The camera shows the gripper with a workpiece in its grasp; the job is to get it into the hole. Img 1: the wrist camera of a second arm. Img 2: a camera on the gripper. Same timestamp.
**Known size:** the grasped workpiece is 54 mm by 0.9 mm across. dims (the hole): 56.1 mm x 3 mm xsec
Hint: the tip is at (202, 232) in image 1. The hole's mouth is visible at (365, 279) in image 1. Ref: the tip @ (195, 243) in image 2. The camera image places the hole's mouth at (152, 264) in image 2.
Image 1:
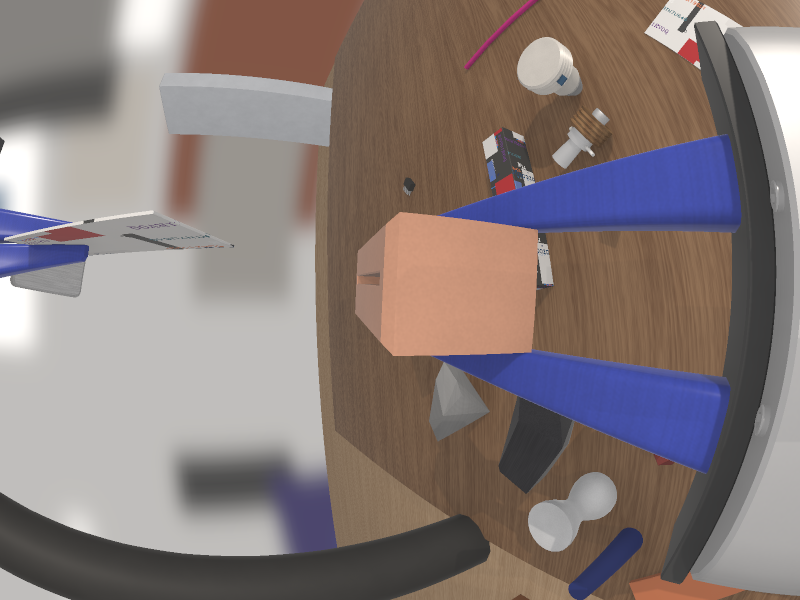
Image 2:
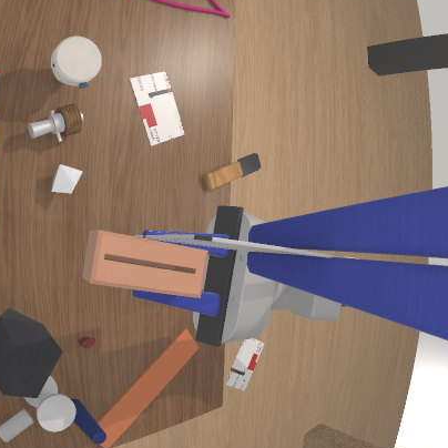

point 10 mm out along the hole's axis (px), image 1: (332, 278)
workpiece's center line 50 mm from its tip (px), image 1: (98, 241)
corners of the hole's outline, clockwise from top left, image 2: (105, 254), (196, 269), (195, 274), (104, 259)
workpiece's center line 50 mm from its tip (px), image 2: (242, 247)
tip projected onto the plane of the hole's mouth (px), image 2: (156, 242)
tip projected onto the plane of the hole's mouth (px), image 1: (367, 237)
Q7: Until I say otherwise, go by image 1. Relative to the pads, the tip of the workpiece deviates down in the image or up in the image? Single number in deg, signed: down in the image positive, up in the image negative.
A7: -1
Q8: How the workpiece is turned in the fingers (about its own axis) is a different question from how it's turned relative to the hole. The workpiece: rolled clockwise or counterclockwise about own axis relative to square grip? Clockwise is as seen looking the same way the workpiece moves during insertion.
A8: clockwise
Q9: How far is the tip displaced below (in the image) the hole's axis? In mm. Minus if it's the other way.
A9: -13
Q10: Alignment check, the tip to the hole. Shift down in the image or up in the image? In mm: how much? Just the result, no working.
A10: down, 13 mm
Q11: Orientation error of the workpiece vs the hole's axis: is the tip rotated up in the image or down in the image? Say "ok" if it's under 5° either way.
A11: ok
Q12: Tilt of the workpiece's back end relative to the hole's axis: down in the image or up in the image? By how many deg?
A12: down, 2°
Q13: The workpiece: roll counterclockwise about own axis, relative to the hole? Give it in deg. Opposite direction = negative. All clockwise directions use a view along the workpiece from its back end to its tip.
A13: +3
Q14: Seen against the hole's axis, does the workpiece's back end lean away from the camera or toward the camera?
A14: away
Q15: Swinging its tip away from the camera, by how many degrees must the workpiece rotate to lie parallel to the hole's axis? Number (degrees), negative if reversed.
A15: +7
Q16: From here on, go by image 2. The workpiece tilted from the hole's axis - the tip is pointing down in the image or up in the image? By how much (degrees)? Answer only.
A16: up, 1°
